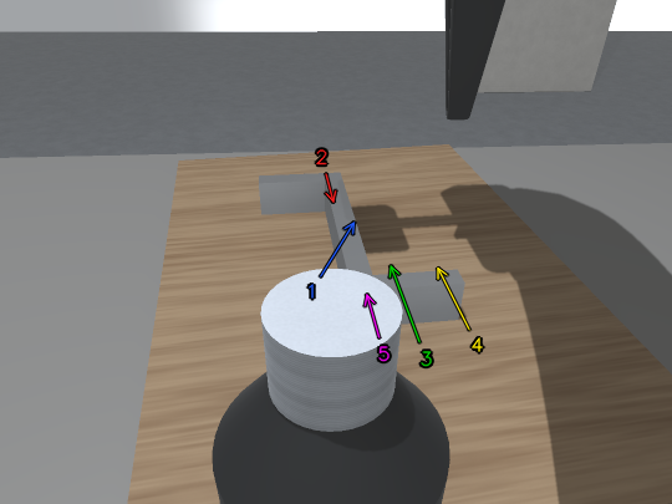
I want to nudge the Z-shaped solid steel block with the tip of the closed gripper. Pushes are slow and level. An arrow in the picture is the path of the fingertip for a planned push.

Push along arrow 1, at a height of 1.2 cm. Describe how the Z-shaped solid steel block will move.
It slides along with almost no turn.
